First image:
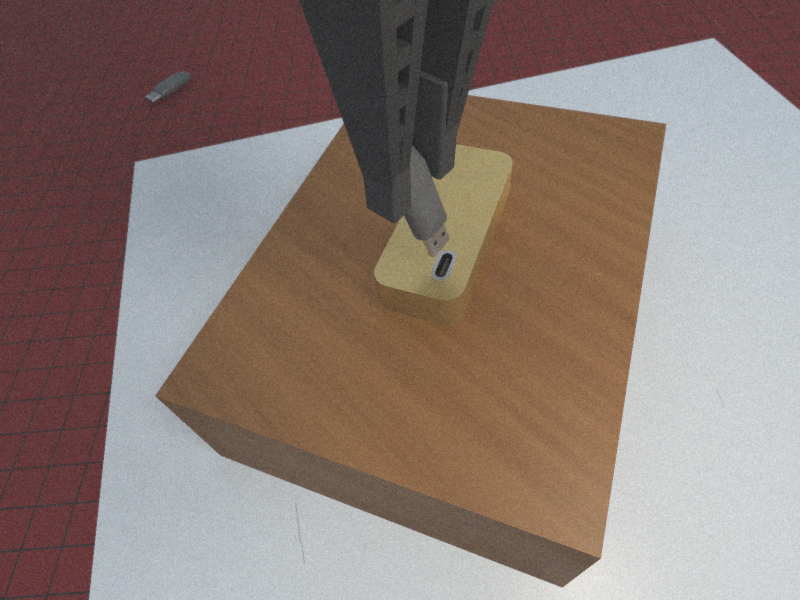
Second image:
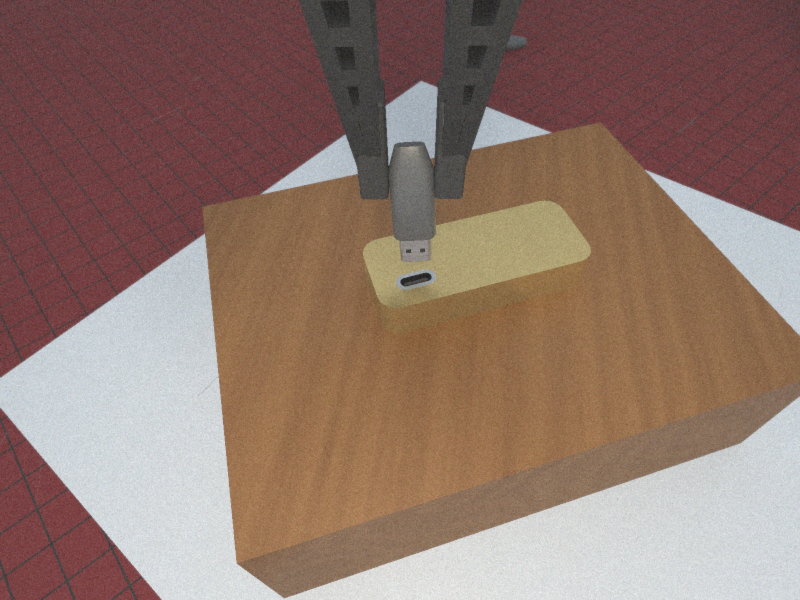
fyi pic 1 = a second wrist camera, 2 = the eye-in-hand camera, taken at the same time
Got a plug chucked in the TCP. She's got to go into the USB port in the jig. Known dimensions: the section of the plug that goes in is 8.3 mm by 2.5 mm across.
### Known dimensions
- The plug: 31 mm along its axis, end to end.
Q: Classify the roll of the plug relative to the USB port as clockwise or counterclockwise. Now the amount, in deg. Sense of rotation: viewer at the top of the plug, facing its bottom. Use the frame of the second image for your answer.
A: clockwise, 17 deg
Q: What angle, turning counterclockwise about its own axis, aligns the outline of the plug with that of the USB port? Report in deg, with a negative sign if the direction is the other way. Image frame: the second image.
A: 17
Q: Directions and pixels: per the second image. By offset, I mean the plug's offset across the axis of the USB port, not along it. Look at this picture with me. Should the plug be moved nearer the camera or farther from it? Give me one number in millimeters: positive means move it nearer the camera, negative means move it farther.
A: +1 mm
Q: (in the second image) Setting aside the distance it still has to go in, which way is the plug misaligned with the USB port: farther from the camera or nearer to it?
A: Farther
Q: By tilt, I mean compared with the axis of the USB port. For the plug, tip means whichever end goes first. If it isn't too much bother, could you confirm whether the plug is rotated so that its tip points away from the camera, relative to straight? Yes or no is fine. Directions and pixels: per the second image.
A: No
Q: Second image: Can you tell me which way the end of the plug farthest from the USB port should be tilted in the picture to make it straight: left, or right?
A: Right
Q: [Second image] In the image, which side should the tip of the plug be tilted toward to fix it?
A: Left
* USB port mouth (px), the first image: (443, 265)
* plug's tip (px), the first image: (439, 247)
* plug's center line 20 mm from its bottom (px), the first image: (413, 186)
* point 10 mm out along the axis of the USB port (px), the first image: (443, 240)
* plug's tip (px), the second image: (416, 259)
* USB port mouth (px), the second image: (416, 279)
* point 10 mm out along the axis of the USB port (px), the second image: (415, 254)
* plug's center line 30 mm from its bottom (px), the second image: (409, 146)
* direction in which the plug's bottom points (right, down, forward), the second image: [0.06, 0.84, 0.54]
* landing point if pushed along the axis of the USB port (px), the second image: (416, 275)
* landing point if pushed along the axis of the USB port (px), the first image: (440, 262)
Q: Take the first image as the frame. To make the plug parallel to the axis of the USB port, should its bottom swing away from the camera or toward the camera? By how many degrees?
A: away, 10 deg
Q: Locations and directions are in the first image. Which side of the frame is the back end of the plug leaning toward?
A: Left
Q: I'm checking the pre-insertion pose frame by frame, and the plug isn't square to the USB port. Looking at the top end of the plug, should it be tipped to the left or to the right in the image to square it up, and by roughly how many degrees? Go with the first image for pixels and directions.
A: To the right, about 17°
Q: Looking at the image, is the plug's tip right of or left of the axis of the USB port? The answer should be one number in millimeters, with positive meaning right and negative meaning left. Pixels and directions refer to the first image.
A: -1
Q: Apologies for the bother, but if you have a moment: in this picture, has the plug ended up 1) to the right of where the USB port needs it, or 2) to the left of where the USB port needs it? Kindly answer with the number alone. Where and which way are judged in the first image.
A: 2
